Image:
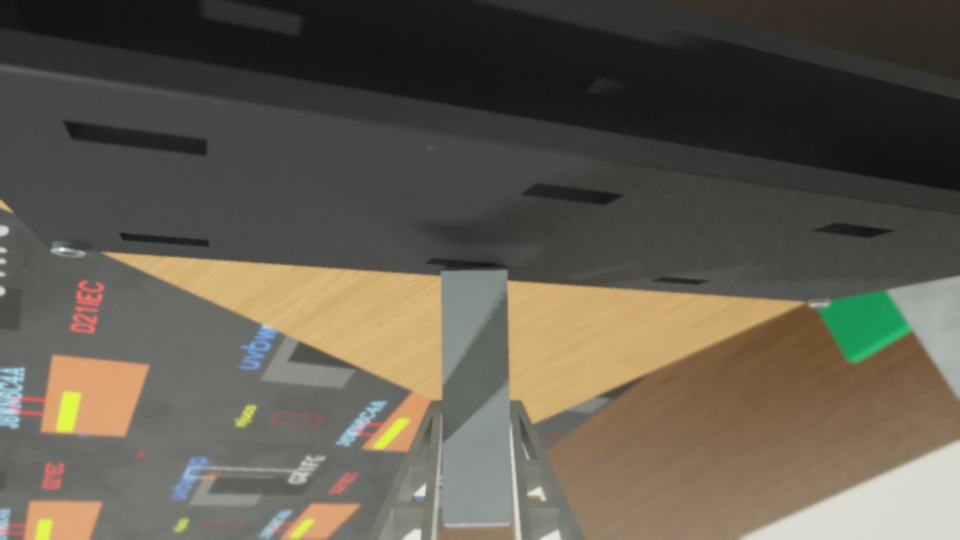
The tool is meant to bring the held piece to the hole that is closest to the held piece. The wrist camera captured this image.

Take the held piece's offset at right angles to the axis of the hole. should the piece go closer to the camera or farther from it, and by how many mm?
closer to the camera, 3.6 mm

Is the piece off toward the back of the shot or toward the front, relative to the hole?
Toward the back

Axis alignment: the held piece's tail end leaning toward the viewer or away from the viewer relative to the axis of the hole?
away

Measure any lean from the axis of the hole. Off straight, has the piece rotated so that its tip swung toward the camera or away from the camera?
Toward the camera

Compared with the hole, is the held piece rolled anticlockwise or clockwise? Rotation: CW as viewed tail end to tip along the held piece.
anticlockwise
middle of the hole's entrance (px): [461, 263]
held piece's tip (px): [474, 268]
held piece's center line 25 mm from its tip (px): [475, 367]
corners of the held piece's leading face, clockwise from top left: [445, 267], [503, 266], [502, 268], [445, 269]
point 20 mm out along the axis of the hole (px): [461, 344]
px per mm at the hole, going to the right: 4.0
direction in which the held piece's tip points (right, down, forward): [-0.01, -0.99, 0.12]
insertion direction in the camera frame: [-0.01, -0.98, 0.22]

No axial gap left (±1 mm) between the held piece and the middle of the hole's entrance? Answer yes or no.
yes
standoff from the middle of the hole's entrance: 0.4 mm
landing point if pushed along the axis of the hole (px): [474, 266]
